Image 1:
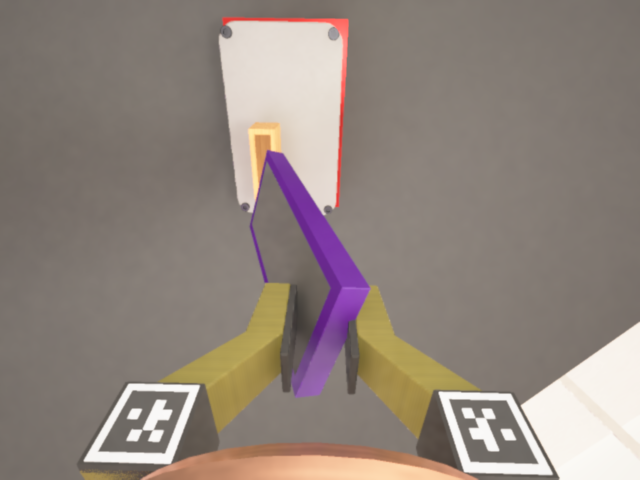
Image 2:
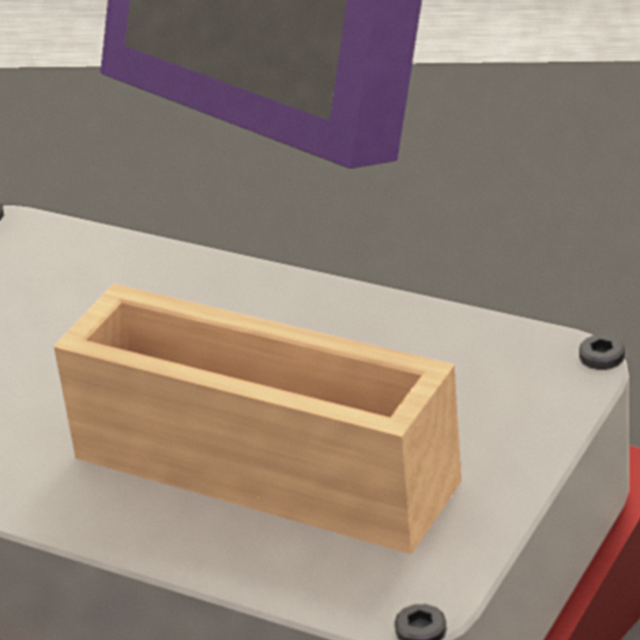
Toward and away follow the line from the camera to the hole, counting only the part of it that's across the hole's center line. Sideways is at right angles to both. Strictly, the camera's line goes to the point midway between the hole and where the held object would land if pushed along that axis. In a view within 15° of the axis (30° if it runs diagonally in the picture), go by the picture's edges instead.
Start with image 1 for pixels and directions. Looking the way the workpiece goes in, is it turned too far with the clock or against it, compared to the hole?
With it
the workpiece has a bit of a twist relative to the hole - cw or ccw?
cw
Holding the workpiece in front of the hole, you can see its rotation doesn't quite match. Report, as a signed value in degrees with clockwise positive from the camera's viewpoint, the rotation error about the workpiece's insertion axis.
+17 degrees
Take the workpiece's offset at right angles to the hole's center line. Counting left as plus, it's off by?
-5.6 mm
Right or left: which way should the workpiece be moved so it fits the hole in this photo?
left
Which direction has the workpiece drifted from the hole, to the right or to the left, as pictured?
It has drifted to the right.
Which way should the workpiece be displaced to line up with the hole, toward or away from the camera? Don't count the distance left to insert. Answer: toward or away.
away
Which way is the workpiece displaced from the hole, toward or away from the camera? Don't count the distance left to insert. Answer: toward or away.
toward
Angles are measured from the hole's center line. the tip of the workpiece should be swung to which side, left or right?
right
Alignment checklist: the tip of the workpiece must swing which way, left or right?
right
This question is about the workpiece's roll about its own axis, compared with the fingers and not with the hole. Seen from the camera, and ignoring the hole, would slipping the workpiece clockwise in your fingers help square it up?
No
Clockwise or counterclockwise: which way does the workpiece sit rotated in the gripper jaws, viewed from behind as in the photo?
Clockwise
